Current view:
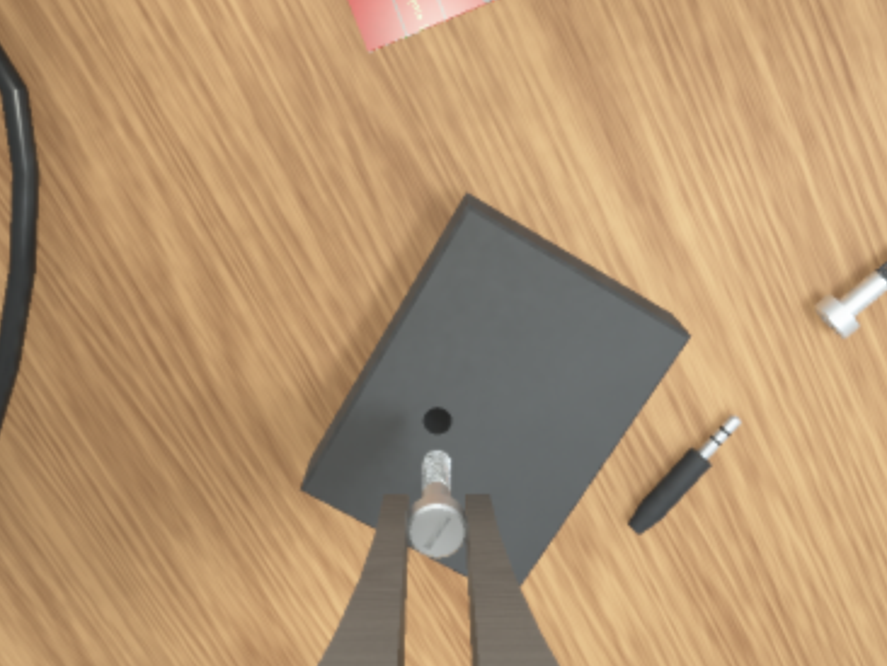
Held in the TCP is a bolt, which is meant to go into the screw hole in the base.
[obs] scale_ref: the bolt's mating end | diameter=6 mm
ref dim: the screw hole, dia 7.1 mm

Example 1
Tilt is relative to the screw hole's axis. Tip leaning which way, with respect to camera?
Toward the camera.
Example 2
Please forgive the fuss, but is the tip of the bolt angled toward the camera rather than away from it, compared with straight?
Yes
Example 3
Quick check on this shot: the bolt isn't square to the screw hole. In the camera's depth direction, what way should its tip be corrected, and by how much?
Away from the camera, 1.8°
